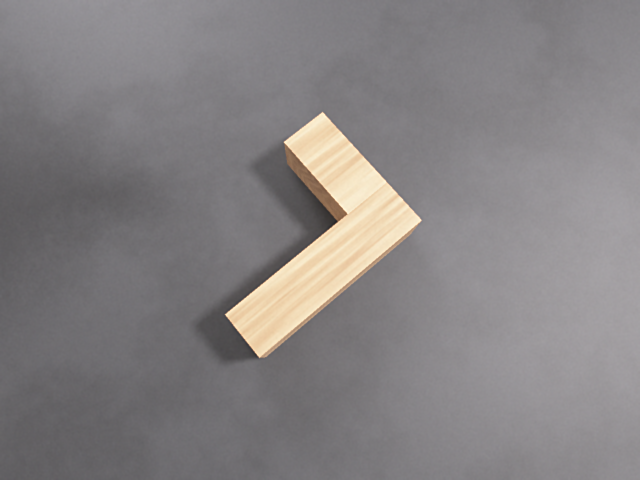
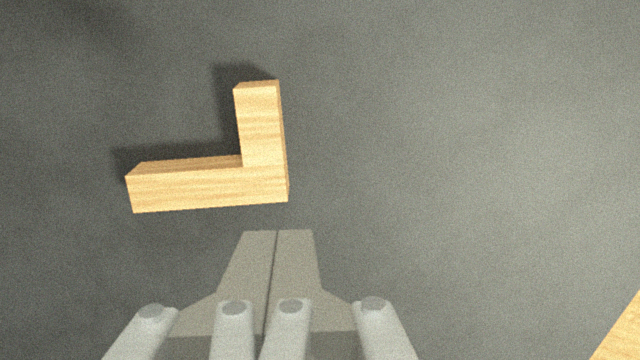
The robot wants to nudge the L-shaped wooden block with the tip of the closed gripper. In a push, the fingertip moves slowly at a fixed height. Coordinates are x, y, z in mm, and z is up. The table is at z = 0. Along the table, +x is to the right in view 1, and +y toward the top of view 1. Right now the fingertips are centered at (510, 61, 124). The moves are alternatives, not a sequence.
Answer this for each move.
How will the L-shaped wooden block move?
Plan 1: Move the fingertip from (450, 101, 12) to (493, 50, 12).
It slides, and turns clockwise by about 15° (seen from above).
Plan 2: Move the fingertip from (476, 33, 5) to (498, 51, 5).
It slides, and turns clockwise by about 5° (seen from above).
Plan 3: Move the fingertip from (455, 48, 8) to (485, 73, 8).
It slides, and turns clockwise by about 25° (seen from above).
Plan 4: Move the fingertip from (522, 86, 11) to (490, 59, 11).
It slides, and turns counterclockwise by about 15° (seen from above).
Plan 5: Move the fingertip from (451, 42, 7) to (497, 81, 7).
It slides, and turns clockwise by about 40° (seen from above).
